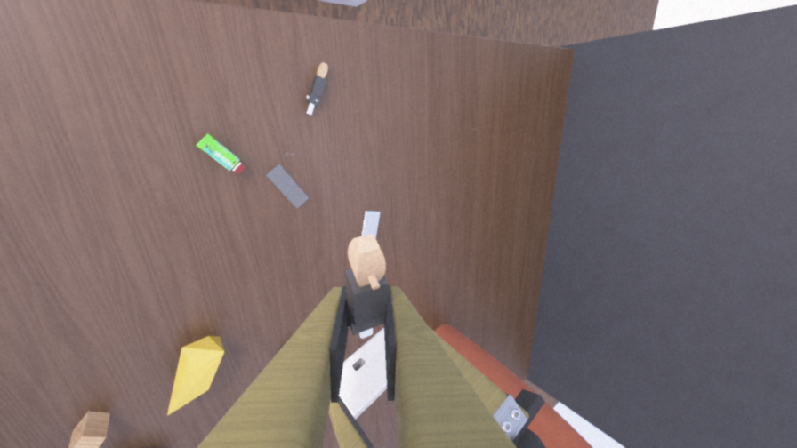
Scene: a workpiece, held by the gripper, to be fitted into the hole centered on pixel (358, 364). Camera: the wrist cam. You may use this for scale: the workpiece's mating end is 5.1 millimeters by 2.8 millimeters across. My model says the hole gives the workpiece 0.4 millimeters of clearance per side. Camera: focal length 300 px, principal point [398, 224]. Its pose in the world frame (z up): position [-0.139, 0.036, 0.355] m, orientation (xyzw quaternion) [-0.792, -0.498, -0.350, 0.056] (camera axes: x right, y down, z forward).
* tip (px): [365, 333]
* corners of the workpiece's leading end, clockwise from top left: [358, 332], [370, 327], [373, 334], [360, 339]
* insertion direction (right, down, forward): [-0.09, 0.58, 0.81]
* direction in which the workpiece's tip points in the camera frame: [-0.08, 0.66, 0.75]
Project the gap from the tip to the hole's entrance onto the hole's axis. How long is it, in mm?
Unclear from nearly end-on: about 14 to 30 mm. A look from the side would help.
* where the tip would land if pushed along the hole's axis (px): [365, 348]
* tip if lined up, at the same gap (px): [357, 351]
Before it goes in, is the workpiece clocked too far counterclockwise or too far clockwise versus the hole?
clockwise
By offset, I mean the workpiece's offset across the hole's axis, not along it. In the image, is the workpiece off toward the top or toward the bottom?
Top
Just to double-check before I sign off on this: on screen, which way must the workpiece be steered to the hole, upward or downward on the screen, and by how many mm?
Downward, 6.8 mm
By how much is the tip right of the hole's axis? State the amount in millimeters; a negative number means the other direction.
2.8
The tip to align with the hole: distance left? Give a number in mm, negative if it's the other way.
2.8
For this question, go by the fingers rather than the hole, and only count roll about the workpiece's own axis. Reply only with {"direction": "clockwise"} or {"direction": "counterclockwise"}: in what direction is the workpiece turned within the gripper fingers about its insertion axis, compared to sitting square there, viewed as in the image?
{"direction": "counterclockwise"}
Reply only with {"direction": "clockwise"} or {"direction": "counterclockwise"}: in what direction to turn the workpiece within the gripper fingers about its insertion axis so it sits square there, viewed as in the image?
{"direction": "clockwise"}
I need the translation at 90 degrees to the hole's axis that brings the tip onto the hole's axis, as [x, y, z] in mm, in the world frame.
[1.7, -6.6, 2.8]
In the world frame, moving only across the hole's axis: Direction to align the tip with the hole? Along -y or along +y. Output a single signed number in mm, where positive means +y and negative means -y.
-6.6
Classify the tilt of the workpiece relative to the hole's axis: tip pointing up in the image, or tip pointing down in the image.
down
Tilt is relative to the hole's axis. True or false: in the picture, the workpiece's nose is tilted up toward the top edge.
False
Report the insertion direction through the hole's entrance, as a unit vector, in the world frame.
[0.86, 0.00, -0.51]
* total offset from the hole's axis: 7.3 mm
